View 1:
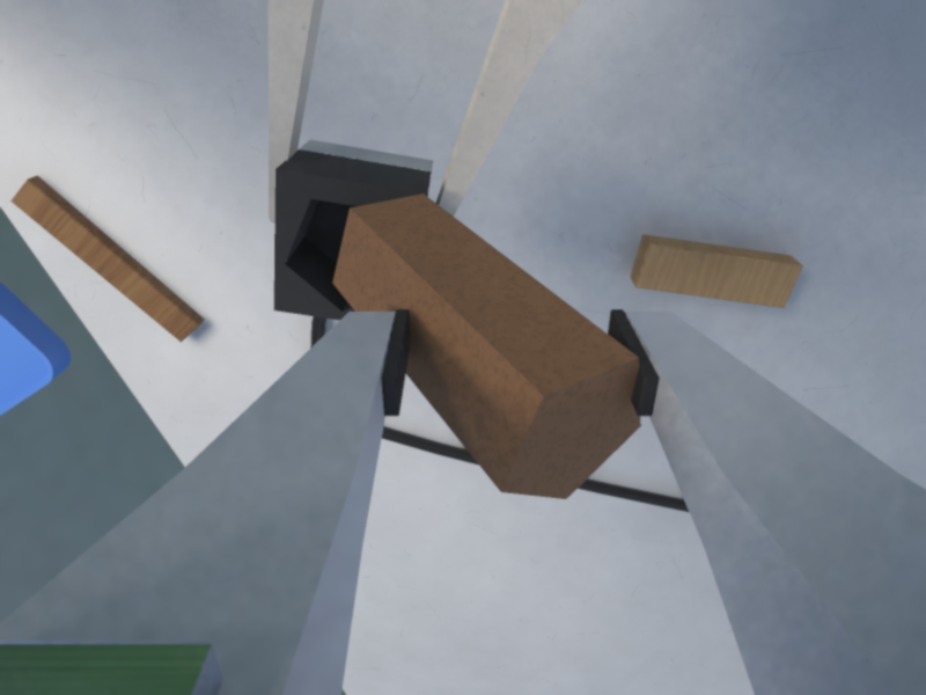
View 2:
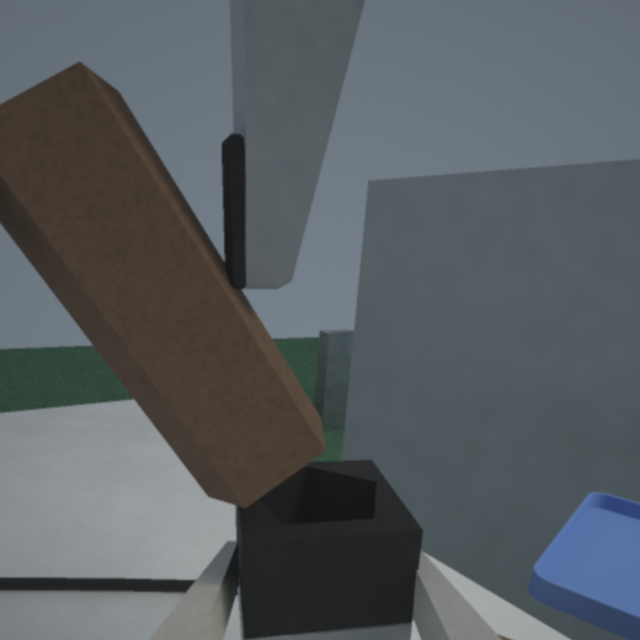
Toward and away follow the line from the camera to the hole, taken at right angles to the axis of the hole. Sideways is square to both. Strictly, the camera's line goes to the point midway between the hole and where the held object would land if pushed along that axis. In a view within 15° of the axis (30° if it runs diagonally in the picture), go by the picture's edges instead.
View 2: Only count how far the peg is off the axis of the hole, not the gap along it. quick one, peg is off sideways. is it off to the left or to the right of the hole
to the left

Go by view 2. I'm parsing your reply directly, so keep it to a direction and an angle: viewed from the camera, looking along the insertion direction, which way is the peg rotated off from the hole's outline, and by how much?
counterclockwise 9.5°

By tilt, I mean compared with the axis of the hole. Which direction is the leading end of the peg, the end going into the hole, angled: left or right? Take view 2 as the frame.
right

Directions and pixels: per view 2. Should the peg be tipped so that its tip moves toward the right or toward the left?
Its tip should move toward the left.

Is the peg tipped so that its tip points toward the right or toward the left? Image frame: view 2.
Its tip points toward the right.

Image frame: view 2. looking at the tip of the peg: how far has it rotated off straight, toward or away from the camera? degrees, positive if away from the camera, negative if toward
+2.4°

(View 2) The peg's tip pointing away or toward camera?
away

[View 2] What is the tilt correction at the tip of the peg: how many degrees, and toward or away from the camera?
2.4° toward the camera

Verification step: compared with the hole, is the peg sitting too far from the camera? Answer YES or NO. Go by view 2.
NO
